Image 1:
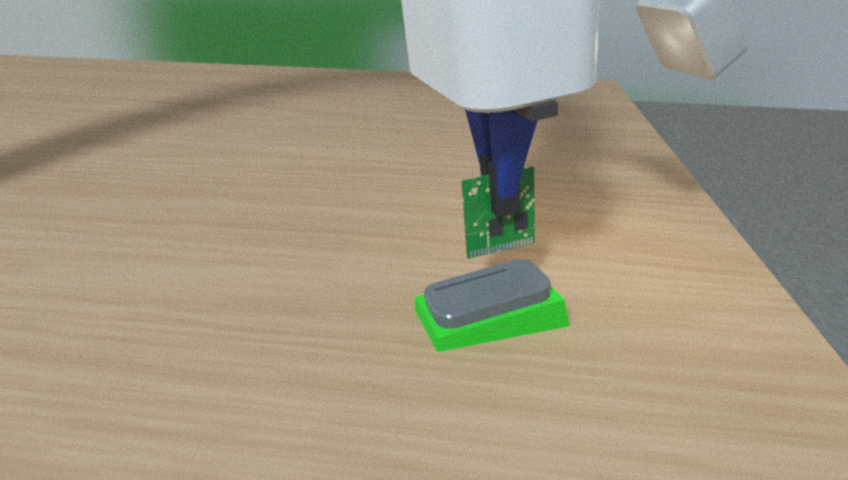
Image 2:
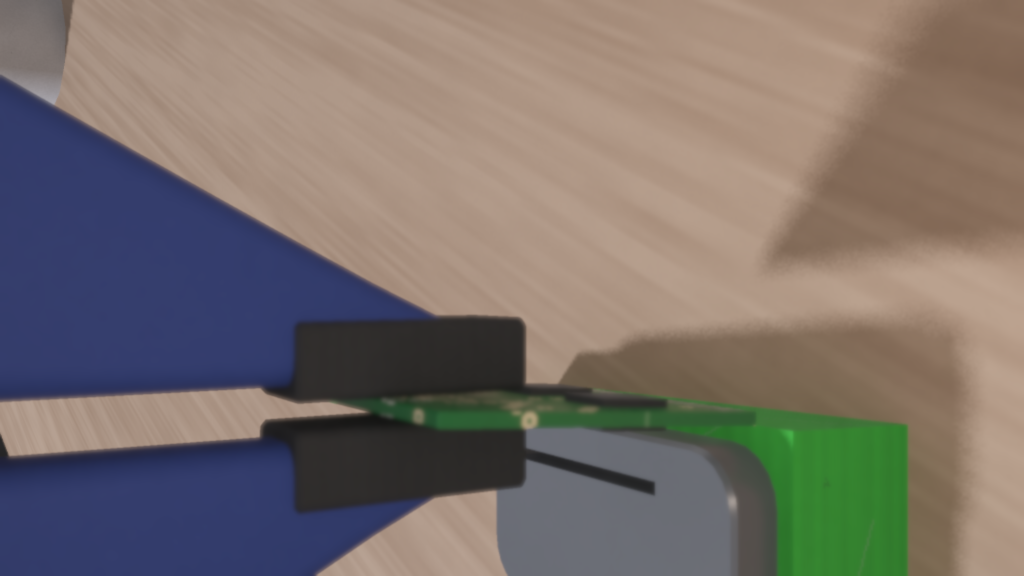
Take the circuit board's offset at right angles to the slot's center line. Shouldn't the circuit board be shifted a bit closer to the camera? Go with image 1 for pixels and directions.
Yes
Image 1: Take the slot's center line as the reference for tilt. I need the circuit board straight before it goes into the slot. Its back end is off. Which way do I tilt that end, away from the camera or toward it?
Toward the camera.
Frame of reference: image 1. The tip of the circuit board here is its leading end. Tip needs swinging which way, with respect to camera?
Away from the camera.
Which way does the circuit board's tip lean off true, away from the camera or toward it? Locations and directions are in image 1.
Toward
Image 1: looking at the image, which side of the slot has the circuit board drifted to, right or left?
right
